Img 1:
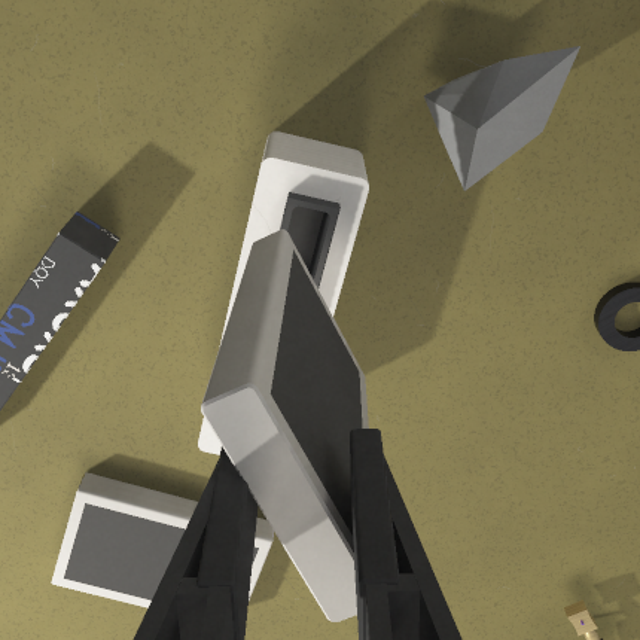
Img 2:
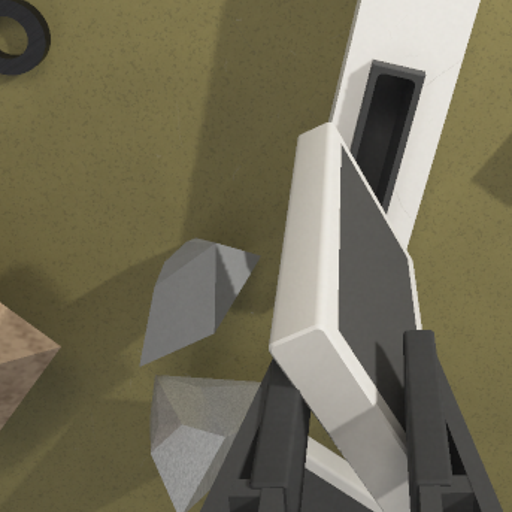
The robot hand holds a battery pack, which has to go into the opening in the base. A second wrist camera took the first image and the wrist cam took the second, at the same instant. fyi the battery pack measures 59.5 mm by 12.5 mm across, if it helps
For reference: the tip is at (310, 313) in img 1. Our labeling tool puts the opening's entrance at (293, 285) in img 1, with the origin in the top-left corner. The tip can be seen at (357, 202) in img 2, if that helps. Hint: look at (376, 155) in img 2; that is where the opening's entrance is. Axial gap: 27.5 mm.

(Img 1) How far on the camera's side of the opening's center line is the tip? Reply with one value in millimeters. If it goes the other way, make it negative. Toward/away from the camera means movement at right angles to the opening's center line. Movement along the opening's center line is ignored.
+4.2

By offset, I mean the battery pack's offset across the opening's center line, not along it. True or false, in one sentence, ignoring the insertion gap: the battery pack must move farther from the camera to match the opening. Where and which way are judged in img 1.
True, it must move farther from the camera.

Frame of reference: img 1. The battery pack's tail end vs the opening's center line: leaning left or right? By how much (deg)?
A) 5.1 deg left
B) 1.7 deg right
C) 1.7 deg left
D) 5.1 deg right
C

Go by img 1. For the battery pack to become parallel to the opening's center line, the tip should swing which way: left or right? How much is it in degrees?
1.7 deg left

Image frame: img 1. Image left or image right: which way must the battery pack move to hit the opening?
Image left

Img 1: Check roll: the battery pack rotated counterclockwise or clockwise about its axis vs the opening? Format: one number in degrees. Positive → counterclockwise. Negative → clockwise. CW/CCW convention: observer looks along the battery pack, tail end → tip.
+40.1

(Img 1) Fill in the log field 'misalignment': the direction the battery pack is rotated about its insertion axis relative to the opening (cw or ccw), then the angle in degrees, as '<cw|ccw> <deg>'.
ccw 40.1

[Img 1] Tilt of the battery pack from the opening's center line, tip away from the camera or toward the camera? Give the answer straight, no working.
Away

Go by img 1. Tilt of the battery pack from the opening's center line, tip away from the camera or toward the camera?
Away

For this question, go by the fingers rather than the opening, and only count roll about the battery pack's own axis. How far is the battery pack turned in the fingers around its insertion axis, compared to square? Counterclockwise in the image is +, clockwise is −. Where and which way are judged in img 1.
25.2°

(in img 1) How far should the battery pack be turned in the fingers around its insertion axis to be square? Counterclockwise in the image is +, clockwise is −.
-25.2°

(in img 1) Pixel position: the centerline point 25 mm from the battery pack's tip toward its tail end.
(307, 350)

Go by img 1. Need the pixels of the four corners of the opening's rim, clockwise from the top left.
(293, 205), (331, 213), (292, 360), (257, 352)

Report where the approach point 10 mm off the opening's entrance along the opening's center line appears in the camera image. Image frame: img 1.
(292, 298)

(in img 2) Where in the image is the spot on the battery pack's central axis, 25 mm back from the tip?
(358, 247)

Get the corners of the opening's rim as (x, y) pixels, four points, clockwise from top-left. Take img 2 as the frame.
(378, 72), (416, 81), (374, 232), (339, 224)

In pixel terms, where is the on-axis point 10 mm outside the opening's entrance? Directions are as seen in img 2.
(376, 167)

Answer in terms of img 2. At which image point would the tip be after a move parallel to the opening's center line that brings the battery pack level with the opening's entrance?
(358, 165)

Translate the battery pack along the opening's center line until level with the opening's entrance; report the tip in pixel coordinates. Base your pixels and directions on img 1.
(310, 275)

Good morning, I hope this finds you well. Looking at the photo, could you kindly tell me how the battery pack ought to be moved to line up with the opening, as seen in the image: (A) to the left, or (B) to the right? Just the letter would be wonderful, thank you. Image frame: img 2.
B
